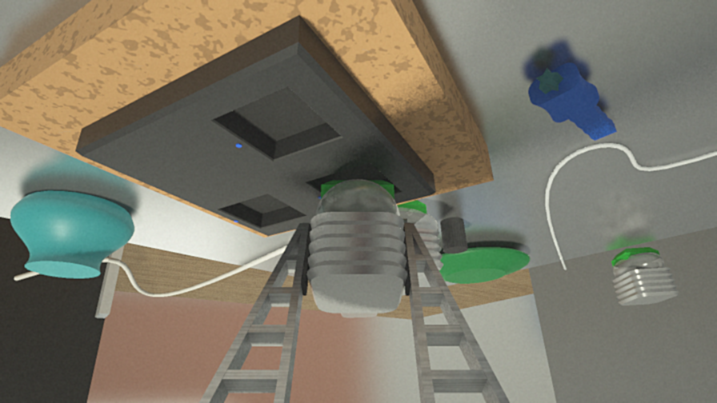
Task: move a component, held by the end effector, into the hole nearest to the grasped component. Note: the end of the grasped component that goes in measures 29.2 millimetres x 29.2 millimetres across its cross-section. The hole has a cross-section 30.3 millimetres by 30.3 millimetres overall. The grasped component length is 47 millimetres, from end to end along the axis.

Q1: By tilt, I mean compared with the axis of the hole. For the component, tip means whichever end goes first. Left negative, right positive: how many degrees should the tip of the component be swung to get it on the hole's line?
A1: -1.9°
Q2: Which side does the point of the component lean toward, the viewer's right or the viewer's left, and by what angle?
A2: The viewer's right, 1.9°
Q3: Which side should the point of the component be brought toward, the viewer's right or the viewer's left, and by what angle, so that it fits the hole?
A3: The viewer's left, 1.9°
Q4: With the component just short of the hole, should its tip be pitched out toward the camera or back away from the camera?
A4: Out toward the camera
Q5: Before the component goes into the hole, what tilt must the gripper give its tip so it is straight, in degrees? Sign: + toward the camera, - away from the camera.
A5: +7.0°
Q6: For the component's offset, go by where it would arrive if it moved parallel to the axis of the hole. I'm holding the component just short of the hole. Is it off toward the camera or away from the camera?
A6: It's off away from the camera.
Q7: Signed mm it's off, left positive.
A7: -1.0 mm
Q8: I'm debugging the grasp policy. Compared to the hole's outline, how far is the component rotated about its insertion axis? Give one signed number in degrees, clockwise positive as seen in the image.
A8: 29.1°
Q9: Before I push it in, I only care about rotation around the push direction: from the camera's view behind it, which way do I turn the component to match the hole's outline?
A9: Counterclockwise
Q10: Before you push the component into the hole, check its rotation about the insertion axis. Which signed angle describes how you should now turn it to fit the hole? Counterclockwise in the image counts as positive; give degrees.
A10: +29.1°
